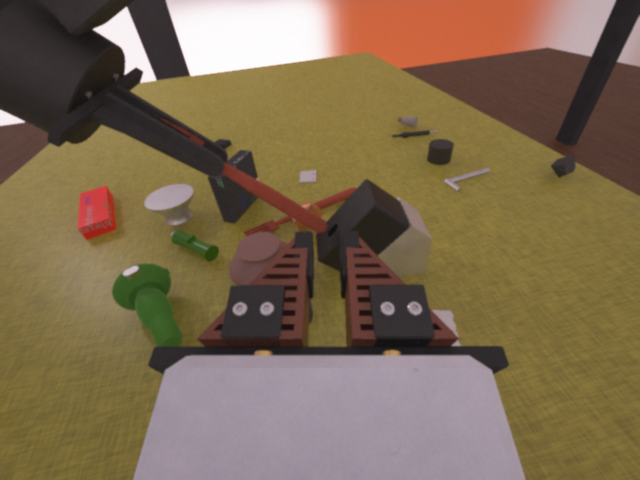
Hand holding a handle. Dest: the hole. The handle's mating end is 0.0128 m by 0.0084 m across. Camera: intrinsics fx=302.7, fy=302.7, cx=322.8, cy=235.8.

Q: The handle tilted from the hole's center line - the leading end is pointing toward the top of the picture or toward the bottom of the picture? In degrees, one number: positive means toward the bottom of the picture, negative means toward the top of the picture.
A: 3
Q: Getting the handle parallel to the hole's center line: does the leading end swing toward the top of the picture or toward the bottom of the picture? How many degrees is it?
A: up, 3 deg
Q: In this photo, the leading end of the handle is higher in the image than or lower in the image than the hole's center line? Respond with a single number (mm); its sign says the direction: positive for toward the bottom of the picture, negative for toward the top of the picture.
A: 2.2
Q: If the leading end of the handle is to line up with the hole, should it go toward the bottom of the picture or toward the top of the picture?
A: up
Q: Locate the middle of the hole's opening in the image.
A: (332, 230)
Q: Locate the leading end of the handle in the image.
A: (324, 228)
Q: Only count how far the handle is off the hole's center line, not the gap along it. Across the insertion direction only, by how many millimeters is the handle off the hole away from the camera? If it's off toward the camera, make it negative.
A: -3.5 mm
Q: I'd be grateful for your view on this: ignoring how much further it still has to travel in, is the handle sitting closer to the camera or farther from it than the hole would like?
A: closer
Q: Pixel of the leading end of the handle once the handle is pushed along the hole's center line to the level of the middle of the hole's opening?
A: (333, 233)
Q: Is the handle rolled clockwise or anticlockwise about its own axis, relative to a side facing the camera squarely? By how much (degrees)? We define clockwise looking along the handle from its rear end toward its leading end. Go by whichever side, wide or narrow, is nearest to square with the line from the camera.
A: Unclear from this view: probably between 31 deg clockwise and 3 deg anticlockwise. I'd look again from closer, or from another side.
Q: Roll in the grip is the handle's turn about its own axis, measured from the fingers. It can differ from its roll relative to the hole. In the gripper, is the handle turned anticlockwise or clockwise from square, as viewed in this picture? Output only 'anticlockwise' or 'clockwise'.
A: anticlockwise
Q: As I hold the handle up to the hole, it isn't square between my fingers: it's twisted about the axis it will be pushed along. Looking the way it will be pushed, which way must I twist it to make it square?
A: Clockwise
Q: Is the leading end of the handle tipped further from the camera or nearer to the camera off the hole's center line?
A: nearer
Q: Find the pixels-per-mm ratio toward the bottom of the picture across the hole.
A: 1.1
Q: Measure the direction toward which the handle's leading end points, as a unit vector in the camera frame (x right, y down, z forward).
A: [0.80, 0.47, 0.38]
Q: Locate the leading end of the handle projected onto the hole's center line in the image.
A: (324, 226)
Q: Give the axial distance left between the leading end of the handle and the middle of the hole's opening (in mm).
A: 9.3 mm
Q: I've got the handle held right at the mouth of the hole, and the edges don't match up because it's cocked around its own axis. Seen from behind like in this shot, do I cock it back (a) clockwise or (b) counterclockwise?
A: a
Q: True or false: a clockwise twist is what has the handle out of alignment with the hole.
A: False
